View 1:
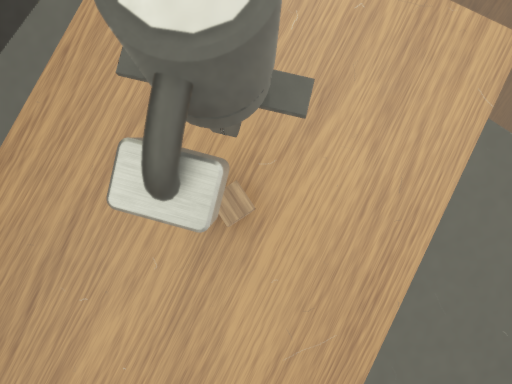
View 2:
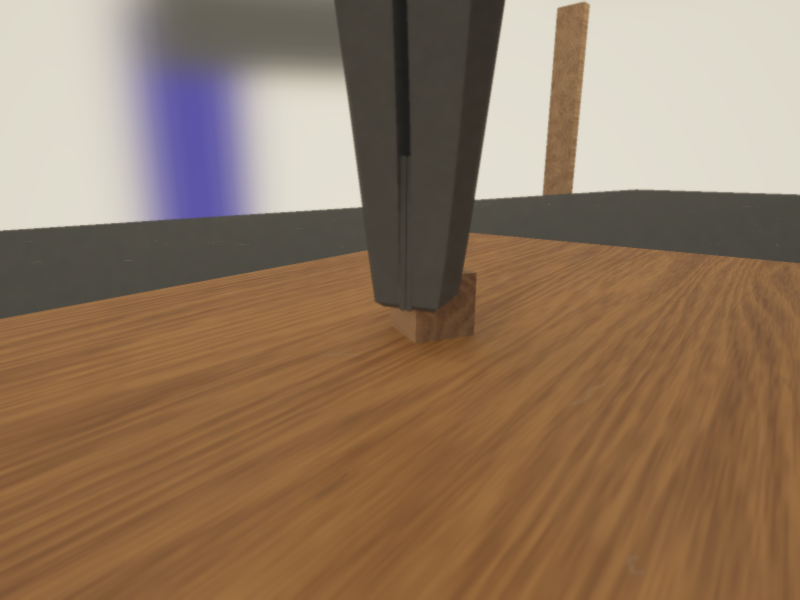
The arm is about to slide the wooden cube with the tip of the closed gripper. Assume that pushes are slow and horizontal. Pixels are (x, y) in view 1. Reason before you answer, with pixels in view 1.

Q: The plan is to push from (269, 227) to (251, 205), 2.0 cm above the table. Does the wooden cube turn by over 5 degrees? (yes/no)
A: Center of mass: (232, 204)
Looking along the push, its line passes 1.0 cm right of the center of mass.
Pushing on the right turns it counterclockwise.
Answer: yes
